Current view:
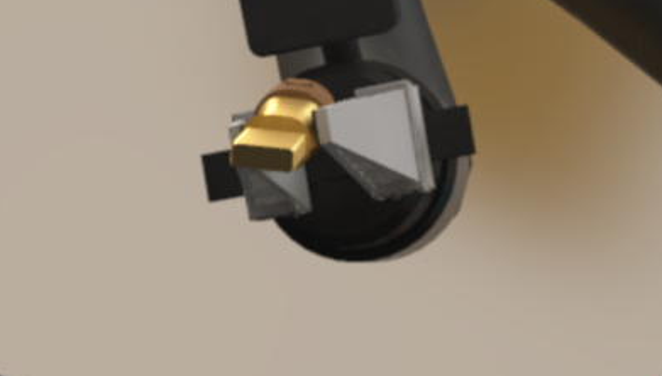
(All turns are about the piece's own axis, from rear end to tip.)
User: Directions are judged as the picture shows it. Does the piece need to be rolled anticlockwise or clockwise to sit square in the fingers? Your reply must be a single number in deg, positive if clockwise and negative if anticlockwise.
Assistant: -16.9
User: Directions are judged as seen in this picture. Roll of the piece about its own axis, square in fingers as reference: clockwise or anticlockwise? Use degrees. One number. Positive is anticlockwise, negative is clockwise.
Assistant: -16.9
